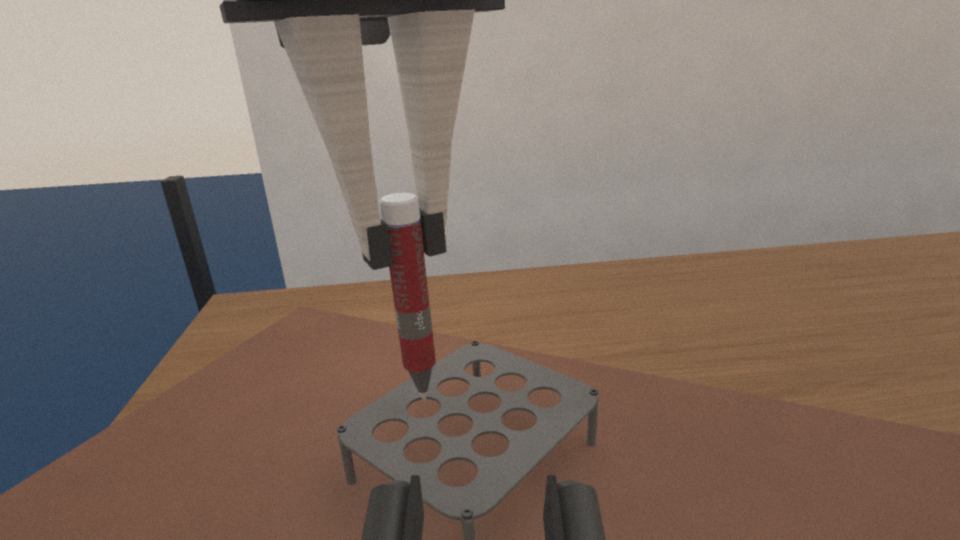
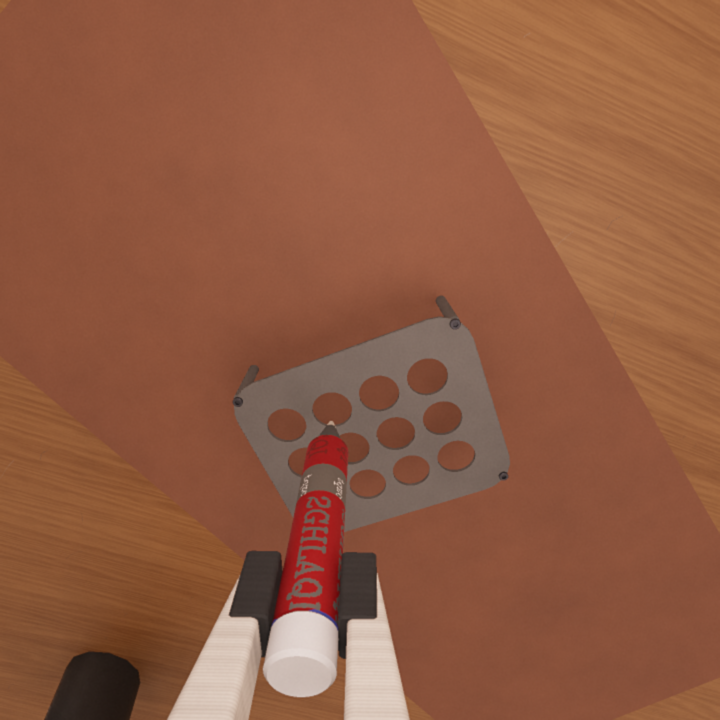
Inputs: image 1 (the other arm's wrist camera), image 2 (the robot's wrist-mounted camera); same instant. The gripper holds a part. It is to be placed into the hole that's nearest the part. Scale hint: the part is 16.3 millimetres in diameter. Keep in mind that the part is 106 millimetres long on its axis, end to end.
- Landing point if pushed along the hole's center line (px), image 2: [332, 414]
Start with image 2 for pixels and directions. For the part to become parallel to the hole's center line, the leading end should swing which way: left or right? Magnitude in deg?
0.9° left
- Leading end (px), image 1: [424, 399]
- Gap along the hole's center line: 7 mm
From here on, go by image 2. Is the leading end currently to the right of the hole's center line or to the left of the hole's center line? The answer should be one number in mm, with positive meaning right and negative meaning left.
0
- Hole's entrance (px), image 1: [423, 407]
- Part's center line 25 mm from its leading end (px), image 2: [327, 456]
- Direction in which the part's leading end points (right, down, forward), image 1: [0.06, 0.90, 0.42]
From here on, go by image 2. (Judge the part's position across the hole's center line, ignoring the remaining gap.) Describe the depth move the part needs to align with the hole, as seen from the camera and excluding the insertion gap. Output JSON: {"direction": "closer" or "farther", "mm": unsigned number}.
{"direction": "closer", "mm": 2}
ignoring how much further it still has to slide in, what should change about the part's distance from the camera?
make it closer
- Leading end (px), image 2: [331, 422]
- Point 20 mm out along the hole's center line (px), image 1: [420, 374]
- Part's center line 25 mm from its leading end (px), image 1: [418, 357]
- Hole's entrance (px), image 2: [332, 409]
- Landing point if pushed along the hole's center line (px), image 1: [425, 409]
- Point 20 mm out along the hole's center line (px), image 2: [329, 434]
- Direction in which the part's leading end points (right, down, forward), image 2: [0.01, -0.40, 0.92]
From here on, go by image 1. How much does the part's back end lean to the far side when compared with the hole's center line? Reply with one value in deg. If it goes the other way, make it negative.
-0.3
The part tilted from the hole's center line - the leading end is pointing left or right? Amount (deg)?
0.9° right
